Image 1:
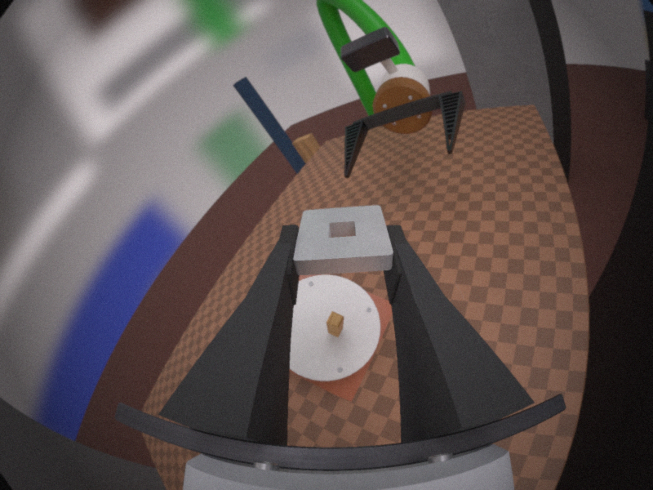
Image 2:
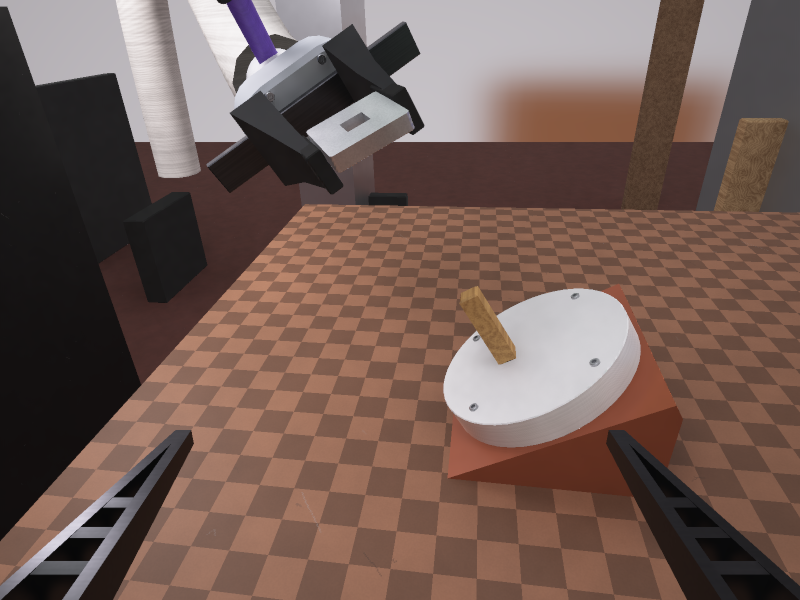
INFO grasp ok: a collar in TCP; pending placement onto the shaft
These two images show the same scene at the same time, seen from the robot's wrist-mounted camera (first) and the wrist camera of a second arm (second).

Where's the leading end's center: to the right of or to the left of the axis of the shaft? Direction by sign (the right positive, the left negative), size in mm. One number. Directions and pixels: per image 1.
4.3
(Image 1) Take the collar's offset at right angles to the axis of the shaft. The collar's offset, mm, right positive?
4.3 mm
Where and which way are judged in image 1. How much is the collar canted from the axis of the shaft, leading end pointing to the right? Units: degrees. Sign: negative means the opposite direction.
5
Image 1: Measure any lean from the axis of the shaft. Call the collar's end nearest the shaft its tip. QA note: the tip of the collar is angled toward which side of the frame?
Right
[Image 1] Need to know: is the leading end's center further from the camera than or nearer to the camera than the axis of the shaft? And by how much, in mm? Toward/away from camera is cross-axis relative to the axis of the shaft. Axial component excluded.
further, 9.3 mm
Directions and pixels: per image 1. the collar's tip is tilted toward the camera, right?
yes
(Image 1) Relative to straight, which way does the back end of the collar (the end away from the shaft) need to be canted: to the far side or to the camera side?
Camera side
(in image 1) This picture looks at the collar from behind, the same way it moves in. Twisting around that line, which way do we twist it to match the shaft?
Clockwise.
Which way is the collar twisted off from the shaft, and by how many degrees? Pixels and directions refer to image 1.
Counterclockwise, 27°
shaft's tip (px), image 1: (335, 319)
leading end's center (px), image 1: (343, 243)
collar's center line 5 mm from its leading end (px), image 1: (342, 234)
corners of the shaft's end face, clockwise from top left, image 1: (332, 312), (342, 316), (337, 326), (327, 321)
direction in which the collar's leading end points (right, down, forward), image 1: [0.10, 0.79, 0.61]
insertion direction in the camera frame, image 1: [0.02, 0.52, 0.86]
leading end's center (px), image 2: (362, 138)
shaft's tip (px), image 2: (467, 293)
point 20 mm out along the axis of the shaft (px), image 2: (447, 261)
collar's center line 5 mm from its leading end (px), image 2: (357, 127)
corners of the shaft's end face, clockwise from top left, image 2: (461, 292), (475, 286), (474, 293), (460, 300)
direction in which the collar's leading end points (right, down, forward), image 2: [0.35, 0.67, 0.66]
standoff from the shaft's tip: 90.6 mm
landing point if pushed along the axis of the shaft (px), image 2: (467, 303)
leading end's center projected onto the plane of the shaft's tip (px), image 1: (341, 307)
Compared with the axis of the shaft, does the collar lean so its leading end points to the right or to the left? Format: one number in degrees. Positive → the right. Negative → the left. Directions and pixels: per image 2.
-8
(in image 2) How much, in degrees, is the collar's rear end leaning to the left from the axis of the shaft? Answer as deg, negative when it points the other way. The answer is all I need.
-8
